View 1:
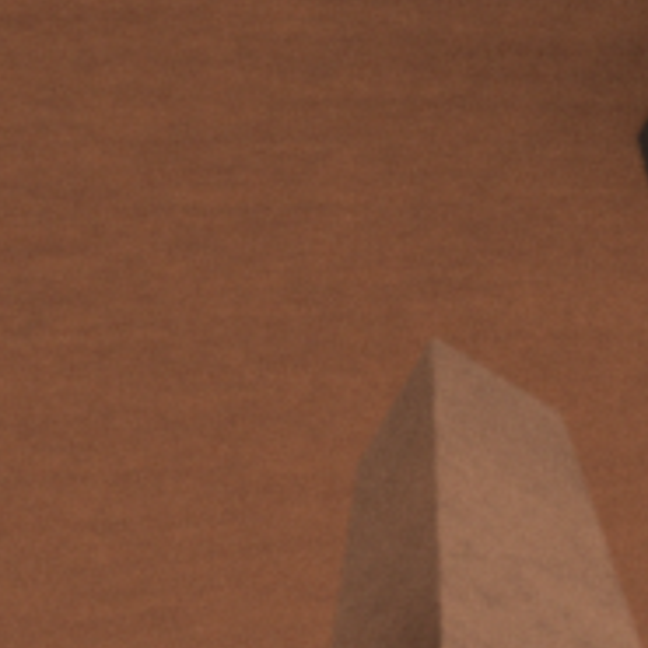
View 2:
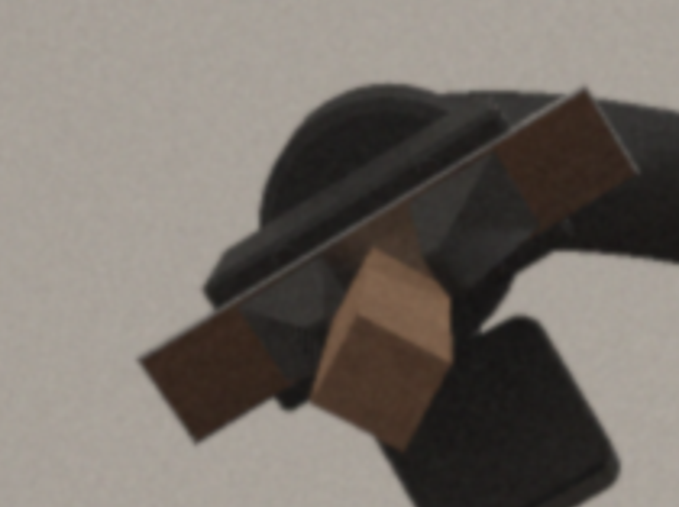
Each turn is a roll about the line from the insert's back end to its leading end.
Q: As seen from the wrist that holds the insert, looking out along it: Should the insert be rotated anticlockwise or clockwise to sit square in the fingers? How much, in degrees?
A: 30 degrees anticlockwise
